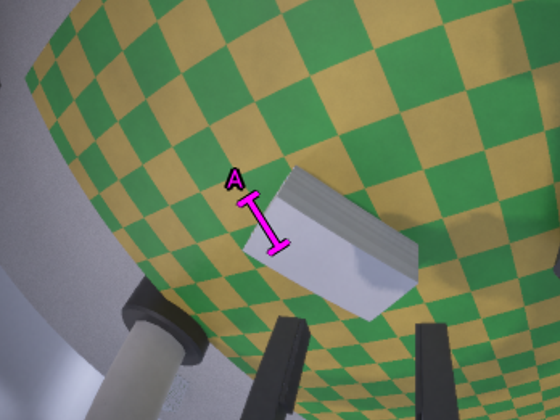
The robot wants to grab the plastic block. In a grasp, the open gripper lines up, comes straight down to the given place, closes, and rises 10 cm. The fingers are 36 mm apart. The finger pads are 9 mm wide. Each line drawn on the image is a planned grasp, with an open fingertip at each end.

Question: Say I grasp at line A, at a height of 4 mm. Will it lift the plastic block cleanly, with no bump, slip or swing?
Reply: No
